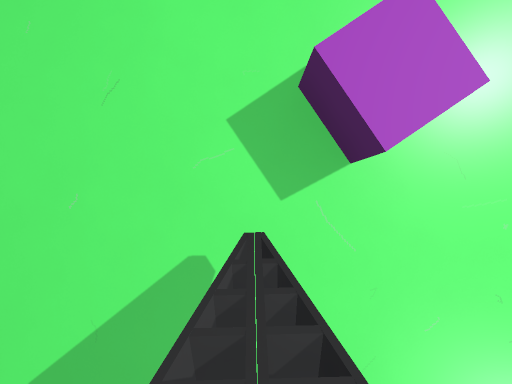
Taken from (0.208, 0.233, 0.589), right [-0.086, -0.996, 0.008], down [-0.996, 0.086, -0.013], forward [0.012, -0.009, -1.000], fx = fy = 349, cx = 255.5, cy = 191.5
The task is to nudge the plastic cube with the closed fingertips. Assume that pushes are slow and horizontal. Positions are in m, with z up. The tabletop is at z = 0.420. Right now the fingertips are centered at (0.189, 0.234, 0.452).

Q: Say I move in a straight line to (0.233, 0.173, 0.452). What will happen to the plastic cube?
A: It slides, and turns counterclockwise by about 25° (seen from above).

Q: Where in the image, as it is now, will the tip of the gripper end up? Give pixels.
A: (397, 121)

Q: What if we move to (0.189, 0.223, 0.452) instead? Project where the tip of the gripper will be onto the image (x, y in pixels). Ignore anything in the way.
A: (282, 241)

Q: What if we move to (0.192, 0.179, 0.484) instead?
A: (436, 233)
